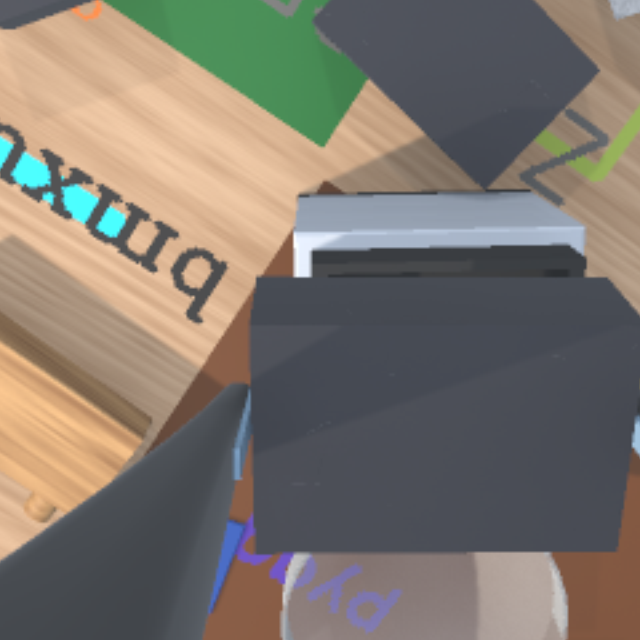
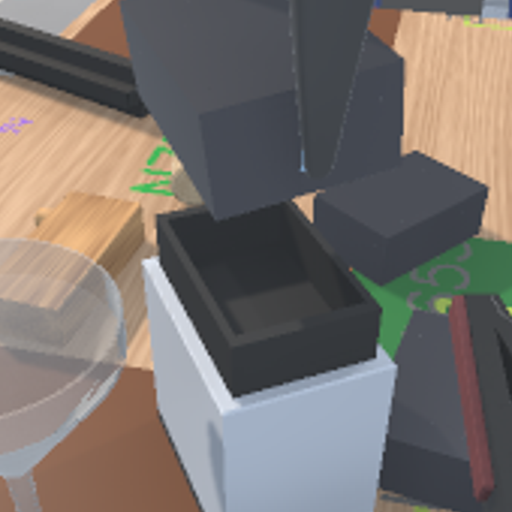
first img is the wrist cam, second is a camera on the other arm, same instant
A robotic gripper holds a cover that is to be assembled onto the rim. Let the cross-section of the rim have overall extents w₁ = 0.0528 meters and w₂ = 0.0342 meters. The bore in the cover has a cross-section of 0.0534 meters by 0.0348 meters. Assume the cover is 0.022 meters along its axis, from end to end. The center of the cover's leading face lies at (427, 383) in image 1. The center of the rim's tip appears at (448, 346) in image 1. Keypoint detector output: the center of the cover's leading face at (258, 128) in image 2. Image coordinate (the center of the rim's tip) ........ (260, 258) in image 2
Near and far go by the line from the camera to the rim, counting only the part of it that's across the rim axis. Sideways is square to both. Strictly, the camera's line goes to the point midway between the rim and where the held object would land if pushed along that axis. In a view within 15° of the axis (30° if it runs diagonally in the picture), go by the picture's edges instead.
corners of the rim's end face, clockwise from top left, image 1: (310, 264), (586, 257), (577, 425), (315, 432)
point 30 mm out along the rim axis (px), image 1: (470, 397)
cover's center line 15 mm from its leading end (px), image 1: (438, 424)
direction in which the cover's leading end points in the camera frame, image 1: [-0.03, -0.39, 0.92]
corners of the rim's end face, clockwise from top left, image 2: (154, 214), (283, 188), (382, 308), (231, 347)
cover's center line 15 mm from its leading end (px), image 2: (251, 59)
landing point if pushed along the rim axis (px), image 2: (257, 240)
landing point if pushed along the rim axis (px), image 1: (412, 337)
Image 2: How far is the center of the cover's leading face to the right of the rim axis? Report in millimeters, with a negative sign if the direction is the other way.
-0.8
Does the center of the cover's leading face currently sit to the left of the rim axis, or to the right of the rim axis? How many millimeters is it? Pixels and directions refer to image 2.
left, 0.8 mm
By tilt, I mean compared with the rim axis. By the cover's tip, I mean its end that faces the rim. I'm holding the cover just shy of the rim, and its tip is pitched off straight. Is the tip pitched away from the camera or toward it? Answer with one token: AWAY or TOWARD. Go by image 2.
AWAY
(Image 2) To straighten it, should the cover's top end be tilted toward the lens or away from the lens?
Away from the lens, 3 degrees.
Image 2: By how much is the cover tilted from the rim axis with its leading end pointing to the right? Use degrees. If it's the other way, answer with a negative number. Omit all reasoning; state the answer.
6
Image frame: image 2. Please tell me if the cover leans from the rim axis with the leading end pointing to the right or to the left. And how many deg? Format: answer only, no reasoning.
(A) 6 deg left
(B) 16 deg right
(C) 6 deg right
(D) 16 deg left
C
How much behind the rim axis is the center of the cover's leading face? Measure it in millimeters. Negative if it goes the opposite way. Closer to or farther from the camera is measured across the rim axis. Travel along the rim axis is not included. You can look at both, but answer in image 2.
7.2
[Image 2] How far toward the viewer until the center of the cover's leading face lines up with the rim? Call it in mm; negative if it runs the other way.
7.2
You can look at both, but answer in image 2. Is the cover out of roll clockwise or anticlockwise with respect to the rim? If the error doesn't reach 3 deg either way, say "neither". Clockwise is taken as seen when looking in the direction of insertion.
neither
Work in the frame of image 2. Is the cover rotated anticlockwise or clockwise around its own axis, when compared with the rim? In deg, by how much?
clockwise, 2 deg
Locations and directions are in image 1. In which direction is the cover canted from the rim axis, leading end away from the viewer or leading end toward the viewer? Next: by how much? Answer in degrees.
toward, 6 deg
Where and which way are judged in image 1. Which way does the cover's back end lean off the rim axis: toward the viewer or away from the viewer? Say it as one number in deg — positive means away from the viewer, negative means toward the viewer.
6
